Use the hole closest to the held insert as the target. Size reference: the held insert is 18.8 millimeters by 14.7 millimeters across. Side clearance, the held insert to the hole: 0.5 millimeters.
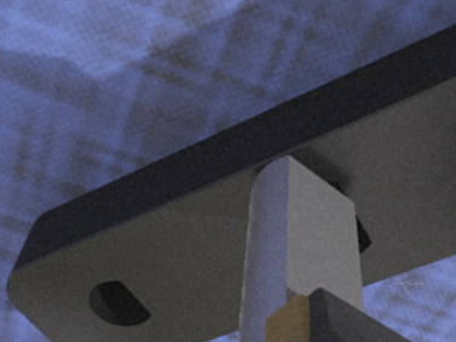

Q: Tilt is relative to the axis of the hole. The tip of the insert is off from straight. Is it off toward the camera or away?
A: away
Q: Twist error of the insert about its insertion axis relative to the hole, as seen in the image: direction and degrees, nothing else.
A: counterclockwise 22°
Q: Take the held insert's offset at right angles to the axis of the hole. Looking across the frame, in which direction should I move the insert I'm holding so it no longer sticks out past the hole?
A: To the right.
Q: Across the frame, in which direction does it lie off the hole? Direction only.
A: left
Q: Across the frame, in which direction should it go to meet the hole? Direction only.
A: right
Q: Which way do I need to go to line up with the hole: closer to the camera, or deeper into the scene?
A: Deeper into the scene.
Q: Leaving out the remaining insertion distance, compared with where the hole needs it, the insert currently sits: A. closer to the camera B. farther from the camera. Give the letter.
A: A
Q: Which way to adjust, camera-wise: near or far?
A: Far.
